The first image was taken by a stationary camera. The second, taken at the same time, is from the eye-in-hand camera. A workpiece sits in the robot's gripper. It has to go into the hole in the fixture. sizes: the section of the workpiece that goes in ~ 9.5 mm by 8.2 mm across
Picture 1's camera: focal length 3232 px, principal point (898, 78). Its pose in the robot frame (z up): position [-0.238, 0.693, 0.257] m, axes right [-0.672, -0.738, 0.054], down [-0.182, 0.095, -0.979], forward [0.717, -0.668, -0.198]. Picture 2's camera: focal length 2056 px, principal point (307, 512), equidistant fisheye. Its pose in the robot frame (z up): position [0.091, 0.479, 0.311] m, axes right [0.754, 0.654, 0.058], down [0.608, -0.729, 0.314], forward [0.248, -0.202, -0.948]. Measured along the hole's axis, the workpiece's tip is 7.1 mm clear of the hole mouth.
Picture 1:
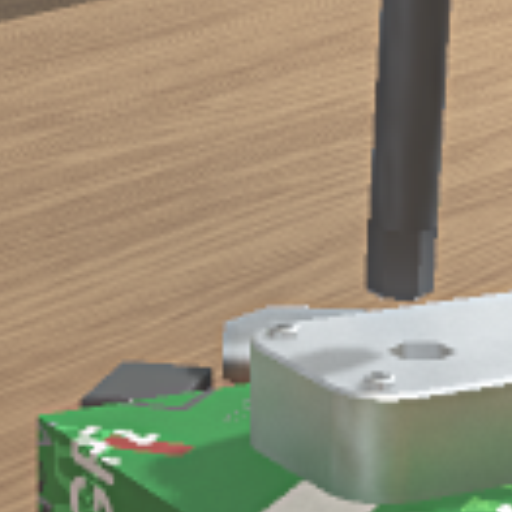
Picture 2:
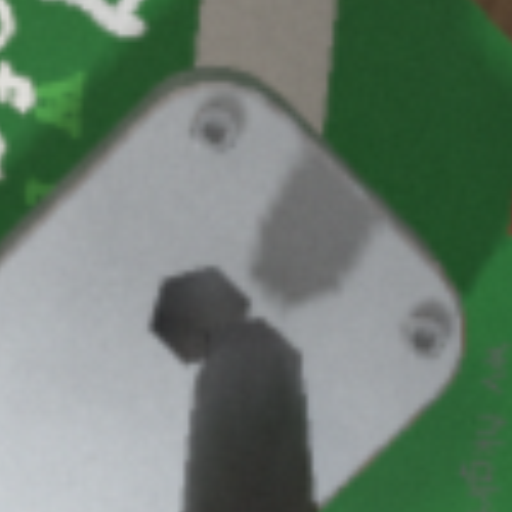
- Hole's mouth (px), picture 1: (421, 351)
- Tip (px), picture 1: (398, 293)
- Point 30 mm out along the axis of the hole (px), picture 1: (427, 139)
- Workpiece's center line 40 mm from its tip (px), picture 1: (415, 9)
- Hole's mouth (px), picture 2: (200, 315)
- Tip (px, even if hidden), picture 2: (249, 365)
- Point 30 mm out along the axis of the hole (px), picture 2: (203, 402)
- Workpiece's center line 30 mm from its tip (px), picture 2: (248, 468)
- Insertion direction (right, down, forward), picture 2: [-0.06, -0.31, 0.95]
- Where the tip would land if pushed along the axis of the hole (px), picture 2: (246, 346)
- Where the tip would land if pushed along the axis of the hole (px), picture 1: (397, 342)
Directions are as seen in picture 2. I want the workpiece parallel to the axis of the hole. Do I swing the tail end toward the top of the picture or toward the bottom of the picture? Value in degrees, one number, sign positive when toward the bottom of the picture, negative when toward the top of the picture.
0
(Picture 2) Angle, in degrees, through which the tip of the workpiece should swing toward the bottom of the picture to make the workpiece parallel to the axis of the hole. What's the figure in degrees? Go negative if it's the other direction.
0
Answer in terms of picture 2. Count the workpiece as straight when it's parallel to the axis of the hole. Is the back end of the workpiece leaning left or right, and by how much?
Left, 2°
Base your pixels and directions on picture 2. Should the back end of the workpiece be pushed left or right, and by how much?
Right, 2°
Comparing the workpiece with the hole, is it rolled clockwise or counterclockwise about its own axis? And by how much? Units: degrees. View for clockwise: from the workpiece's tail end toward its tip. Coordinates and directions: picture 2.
Counterclockwise, 2 degrees
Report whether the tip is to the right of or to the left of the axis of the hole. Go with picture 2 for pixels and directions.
Right
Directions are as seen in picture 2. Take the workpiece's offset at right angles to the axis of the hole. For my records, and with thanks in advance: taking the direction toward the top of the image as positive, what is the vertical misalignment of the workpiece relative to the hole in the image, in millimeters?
-3.0 mm
